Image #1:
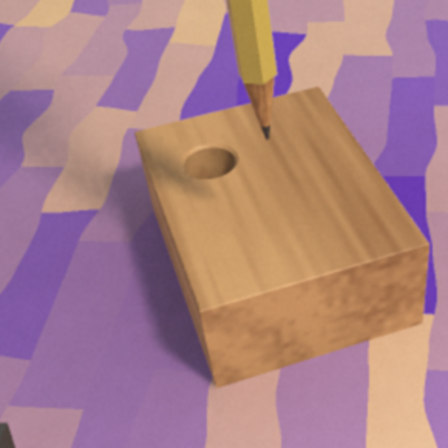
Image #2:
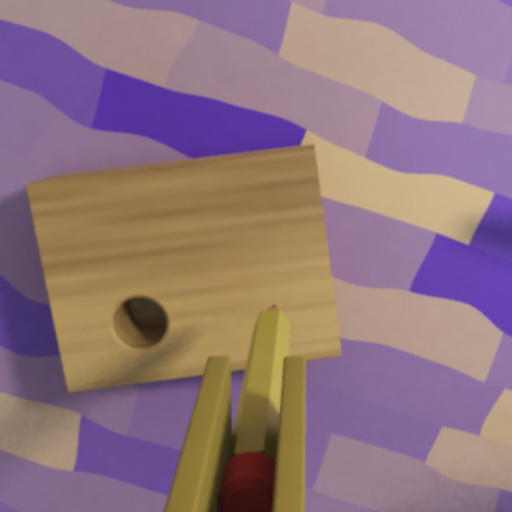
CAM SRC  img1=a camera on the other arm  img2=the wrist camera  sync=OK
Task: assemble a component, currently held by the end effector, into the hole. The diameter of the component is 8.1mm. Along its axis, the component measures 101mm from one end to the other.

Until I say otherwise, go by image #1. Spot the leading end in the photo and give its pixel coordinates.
x=267, y=138

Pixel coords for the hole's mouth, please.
x=209, y=160

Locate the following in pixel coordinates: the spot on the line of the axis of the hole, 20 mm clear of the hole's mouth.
x=198, y=98

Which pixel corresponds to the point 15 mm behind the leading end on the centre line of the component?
x=258, y=78

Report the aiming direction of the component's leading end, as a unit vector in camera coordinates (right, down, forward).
[0.10, 0.67, 0.73]

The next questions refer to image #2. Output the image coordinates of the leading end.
x=274, y=306

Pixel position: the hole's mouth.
x=139, y=323

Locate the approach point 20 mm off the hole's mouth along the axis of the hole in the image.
x=124, y=343

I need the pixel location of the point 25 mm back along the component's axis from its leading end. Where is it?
x=270, y=336

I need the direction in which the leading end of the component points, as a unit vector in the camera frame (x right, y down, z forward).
[-0.08, -0.26, 0.96]

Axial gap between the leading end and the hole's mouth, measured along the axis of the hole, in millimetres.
31 mm

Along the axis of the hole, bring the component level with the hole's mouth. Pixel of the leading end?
x=279, y=280

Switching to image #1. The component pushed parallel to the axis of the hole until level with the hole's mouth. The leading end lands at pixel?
x=278, y=243

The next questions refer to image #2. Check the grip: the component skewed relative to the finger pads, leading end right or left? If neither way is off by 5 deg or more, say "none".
none

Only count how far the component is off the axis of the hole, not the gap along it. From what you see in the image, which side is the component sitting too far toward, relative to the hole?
The right

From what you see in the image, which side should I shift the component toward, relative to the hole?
The left

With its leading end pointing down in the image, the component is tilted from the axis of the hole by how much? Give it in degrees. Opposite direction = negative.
-2.3

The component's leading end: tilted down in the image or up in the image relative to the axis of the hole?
up

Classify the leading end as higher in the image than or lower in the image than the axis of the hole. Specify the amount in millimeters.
11 mm higher
